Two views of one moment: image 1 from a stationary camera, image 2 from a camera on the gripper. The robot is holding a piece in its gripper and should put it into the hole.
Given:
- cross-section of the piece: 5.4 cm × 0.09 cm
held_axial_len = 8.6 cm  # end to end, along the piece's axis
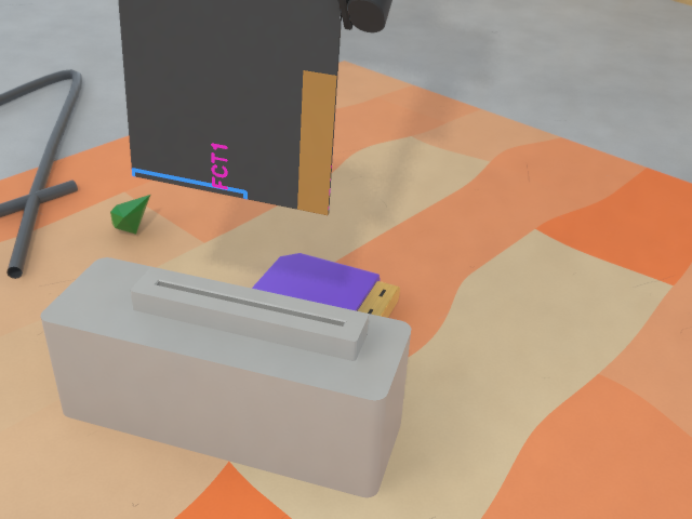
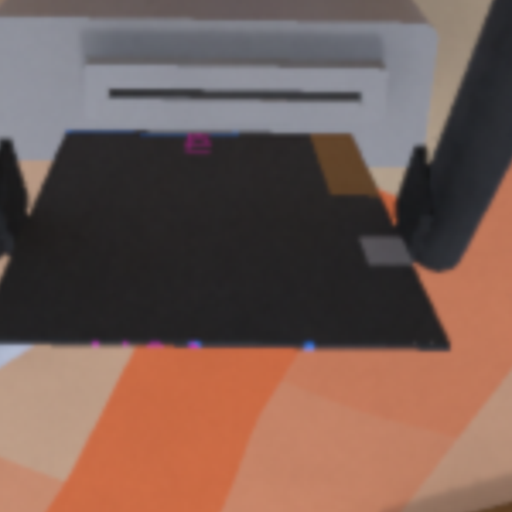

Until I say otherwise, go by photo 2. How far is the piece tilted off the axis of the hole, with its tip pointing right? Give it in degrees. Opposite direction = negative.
-0.8

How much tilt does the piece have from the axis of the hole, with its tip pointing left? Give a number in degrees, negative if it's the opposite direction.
+0.8

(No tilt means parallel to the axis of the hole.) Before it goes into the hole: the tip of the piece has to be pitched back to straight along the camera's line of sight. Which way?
Toward the lens

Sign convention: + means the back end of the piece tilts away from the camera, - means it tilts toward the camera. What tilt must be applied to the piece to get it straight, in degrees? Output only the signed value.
+3.7

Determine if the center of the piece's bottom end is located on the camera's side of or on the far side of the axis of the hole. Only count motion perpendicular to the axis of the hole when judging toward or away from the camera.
camera's side

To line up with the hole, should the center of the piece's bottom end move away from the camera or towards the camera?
away
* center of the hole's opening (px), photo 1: [247, 302]
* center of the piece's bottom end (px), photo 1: [227, 195]
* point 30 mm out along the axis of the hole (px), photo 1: [244, 207]
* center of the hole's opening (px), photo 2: [235, 95]
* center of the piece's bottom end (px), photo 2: [209, 133]
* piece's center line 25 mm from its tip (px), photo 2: [209, 174]
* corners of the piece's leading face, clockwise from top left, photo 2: [74, 129], [344, 132], [344, 137], [74, 133]
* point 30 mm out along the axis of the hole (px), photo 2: [237, 143]
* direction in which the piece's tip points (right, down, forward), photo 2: [0.01, -0.42, 0.91]
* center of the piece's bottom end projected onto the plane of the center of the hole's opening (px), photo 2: [210, 84]
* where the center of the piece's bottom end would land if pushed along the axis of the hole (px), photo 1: [233, 293]

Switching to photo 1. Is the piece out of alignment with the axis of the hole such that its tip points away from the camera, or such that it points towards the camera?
towards
